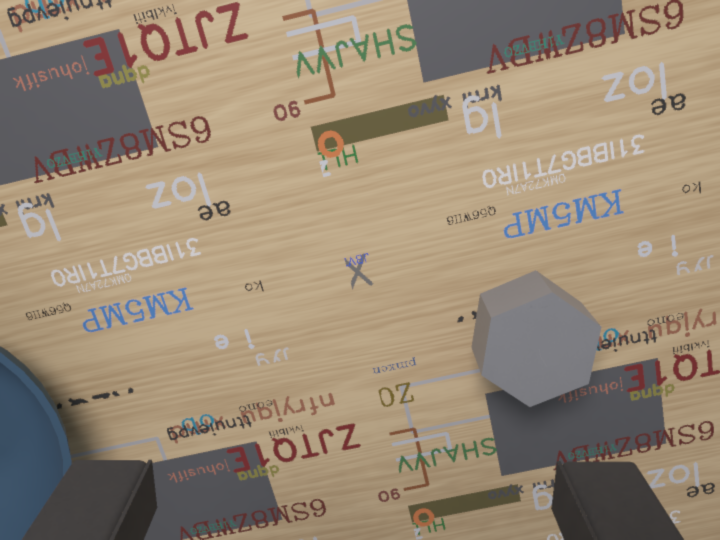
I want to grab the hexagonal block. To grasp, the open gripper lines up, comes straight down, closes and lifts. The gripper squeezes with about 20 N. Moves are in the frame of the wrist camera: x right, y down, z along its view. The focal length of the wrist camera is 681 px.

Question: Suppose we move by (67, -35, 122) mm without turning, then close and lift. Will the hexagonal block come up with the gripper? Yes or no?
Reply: No

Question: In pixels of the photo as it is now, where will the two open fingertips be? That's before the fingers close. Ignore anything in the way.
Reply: (442, 278) and (642, 279)

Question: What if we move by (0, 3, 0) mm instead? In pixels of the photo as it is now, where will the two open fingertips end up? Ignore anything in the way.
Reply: (155, 501) and (553, 502)

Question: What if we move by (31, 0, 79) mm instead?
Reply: (341, 400) and (584, 401)

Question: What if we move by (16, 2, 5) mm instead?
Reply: (250, 482) and (632, 483)

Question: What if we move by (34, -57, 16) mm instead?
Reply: (343, 177) and (695, 179)

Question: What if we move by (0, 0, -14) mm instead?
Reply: (126, 511) and (576, 512)

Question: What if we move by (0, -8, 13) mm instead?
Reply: (173, 424) and (535, 426)

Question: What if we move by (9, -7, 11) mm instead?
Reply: (215, 429) and (581, 431)
